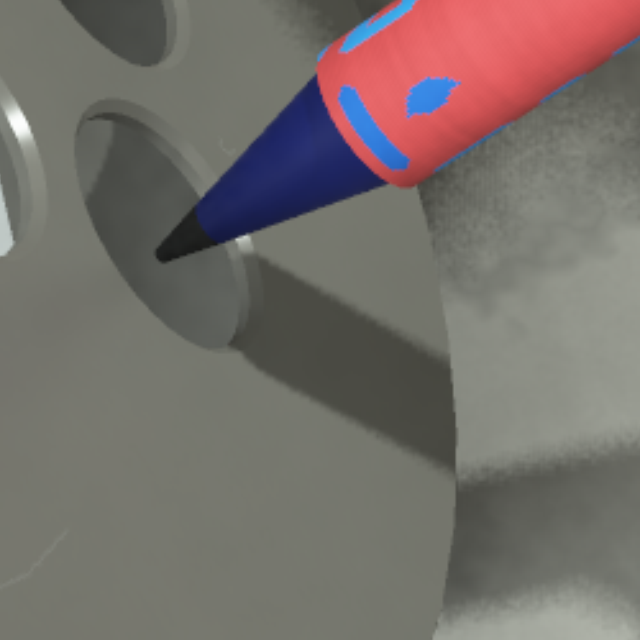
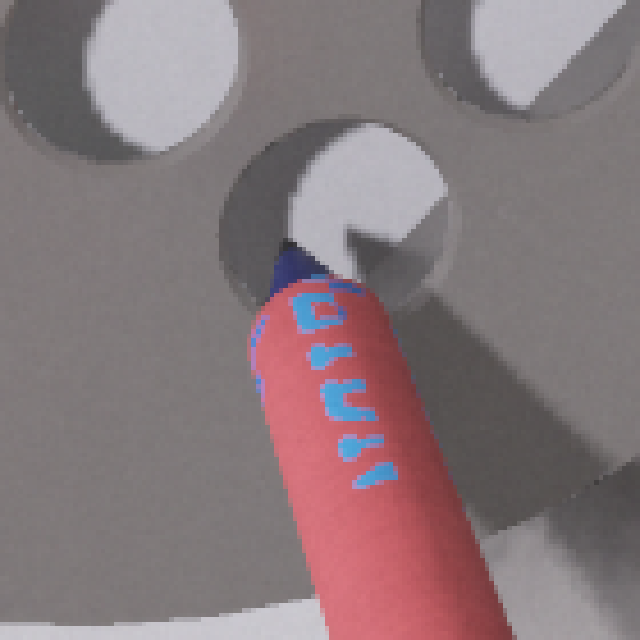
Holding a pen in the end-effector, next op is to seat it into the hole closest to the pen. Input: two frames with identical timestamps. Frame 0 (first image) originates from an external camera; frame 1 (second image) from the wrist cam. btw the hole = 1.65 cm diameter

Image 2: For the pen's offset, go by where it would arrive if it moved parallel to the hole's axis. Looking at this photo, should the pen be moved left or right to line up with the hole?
It should be moved right.

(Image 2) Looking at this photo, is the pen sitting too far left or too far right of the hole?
It's sitting too far left.
